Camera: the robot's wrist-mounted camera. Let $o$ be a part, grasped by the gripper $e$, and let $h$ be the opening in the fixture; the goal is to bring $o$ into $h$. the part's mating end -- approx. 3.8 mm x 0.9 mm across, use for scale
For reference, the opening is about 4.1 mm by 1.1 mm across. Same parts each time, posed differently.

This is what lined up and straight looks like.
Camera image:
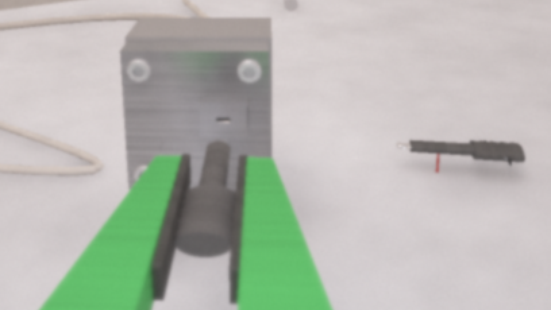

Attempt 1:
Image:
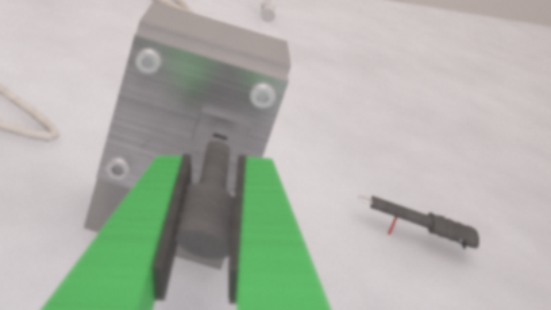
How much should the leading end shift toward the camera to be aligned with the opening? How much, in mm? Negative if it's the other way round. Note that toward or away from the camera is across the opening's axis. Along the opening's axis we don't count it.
0.1

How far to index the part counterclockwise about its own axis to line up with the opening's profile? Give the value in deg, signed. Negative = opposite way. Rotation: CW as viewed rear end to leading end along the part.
0

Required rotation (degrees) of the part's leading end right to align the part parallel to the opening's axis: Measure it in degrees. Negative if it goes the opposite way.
-1
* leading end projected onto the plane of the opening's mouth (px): [220, 137]
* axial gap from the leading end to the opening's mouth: 1.4 mm

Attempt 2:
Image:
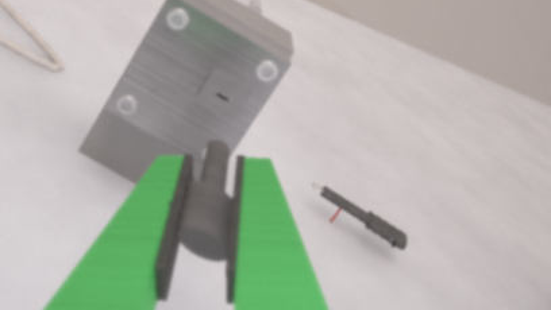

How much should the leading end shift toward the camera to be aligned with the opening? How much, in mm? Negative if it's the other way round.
0.5

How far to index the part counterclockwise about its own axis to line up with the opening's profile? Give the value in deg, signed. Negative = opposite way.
-2

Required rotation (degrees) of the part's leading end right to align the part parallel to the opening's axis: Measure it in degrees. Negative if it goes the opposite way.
0
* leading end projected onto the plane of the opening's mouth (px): [226, 99]
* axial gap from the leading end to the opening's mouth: 27.3 mm

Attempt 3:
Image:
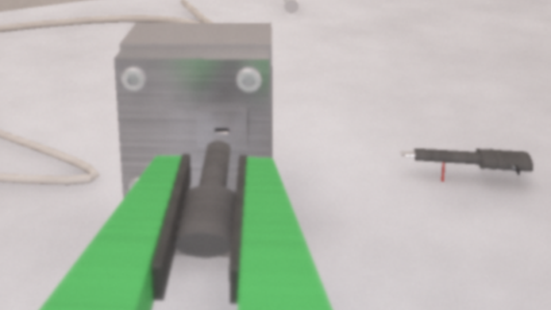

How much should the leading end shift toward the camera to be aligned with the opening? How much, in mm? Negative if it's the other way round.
0.1

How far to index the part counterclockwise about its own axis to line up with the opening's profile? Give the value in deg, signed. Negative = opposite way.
0

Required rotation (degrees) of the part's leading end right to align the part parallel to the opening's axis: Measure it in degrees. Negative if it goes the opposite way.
0
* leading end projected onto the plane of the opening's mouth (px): [221, 130]
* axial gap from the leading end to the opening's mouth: 5.4 mm

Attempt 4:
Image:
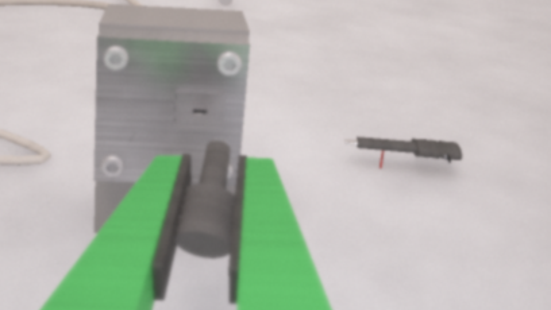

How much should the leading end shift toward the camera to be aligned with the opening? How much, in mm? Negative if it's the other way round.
3.5

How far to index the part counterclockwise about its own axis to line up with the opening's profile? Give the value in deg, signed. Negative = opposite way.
6

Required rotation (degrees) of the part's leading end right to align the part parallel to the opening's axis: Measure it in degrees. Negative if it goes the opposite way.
-7
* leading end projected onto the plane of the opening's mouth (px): [217, 121]
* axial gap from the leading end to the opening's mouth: 11.2 mm

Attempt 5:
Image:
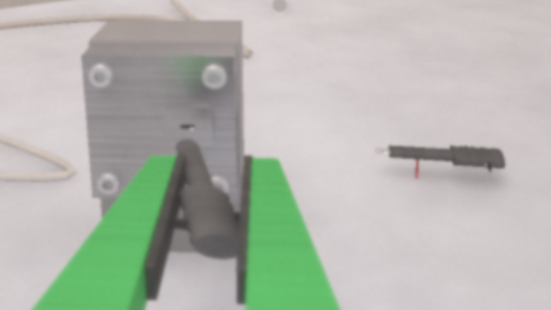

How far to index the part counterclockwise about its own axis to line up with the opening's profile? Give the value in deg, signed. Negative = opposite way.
18

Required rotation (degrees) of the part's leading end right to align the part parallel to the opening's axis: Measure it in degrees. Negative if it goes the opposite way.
16
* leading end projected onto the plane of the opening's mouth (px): [187, 126]
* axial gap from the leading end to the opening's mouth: 6.7 mm

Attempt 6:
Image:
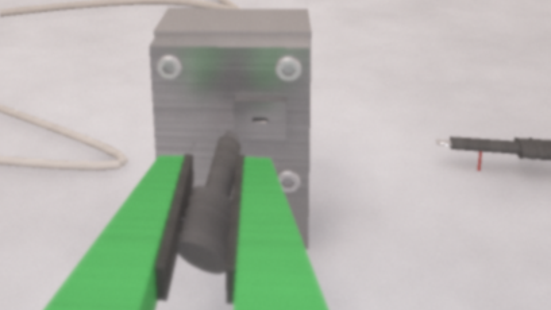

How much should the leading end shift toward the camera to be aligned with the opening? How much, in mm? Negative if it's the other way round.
3.2

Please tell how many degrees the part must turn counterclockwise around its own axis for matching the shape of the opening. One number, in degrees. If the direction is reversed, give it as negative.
29

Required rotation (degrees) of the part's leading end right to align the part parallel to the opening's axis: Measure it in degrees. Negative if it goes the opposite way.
-3
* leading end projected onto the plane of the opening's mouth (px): [233, 127]
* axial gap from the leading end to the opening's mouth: 3.2 mm
